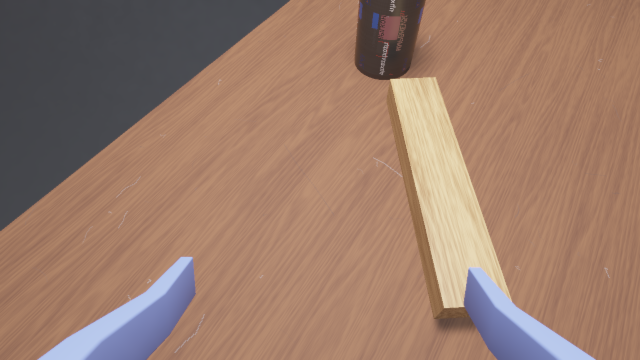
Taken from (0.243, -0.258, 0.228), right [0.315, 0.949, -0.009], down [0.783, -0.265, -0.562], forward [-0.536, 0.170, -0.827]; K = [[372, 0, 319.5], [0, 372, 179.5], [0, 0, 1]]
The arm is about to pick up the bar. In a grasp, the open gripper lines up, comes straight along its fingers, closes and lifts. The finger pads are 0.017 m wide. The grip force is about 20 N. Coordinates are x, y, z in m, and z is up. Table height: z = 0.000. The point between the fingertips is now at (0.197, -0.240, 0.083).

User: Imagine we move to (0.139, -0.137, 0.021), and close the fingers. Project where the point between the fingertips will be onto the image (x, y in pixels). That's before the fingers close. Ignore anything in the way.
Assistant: (445, 183)

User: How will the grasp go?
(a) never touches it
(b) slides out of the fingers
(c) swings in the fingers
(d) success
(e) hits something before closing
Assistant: d
